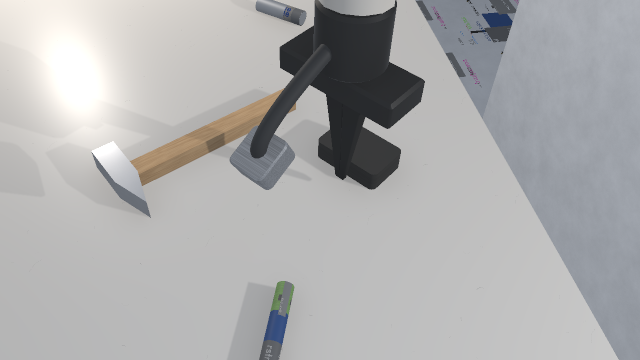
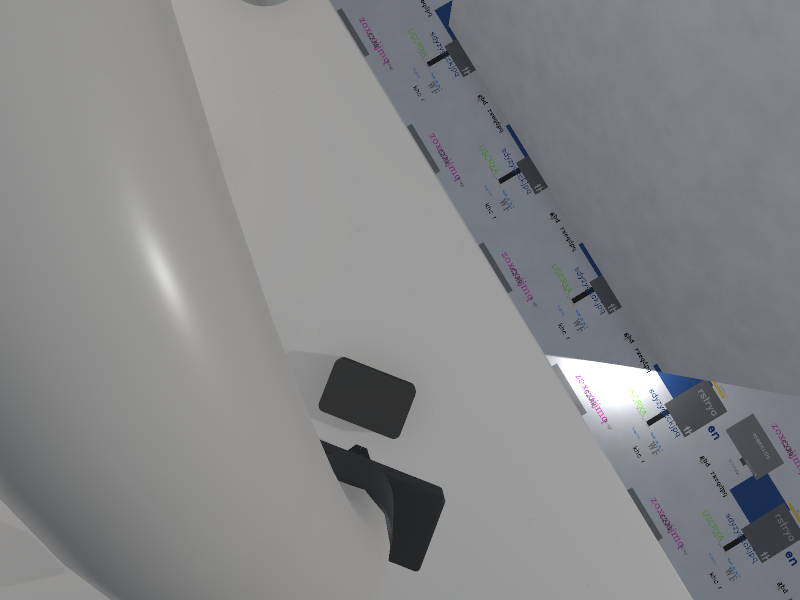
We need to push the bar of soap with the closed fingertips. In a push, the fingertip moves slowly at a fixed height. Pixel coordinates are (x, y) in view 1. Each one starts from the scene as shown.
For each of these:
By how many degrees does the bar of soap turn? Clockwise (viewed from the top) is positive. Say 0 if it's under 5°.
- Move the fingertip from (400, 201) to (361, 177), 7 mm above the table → 14
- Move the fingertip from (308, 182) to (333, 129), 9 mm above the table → 38
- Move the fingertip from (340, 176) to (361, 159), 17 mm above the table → -7
